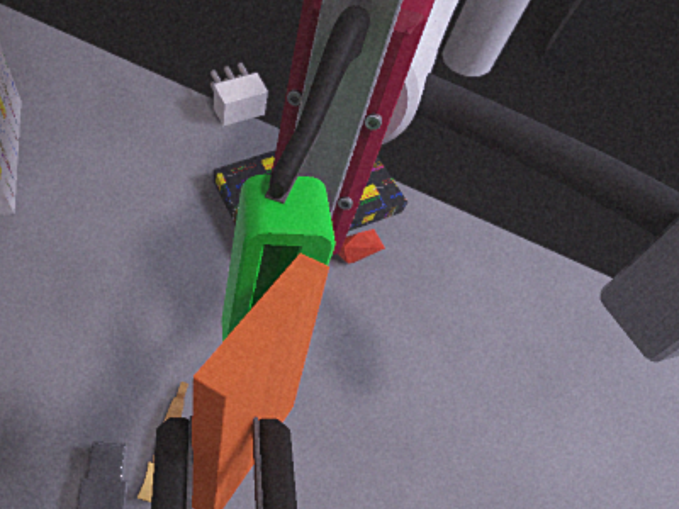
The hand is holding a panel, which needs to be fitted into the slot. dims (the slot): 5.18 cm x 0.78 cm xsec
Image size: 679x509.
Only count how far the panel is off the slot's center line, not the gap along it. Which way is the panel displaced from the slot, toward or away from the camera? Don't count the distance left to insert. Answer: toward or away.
toward
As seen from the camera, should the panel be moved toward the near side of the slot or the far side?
far
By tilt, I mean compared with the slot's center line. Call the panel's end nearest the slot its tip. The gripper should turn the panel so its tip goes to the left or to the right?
So the tip goes to the left.
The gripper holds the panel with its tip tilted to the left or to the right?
The tip is tilted to the right.
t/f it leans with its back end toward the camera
true
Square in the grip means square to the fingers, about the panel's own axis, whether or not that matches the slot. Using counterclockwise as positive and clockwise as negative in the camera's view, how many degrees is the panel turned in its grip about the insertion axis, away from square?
-2°
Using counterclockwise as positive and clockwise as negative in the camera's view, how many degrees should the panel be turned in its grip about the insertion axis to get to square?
+2°
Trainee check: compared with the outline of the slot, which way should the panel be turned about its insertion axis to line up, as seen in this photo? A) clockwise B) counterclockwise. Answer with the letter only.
A
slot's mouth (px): (264, 315)
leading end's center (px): (296, 339)
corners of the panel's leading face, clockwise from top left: (300, 252), (330, 266), (293, 406), (272, 394)
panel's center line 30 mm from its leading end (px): (224, 435)
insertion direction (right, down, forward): [0.00, -0.79, 0.61]
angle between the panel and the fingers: 34°
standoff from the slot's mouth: 13 mm
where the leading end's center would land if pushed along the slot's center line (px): (291, 294)
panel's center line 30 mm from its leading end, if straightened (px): (310, 467)
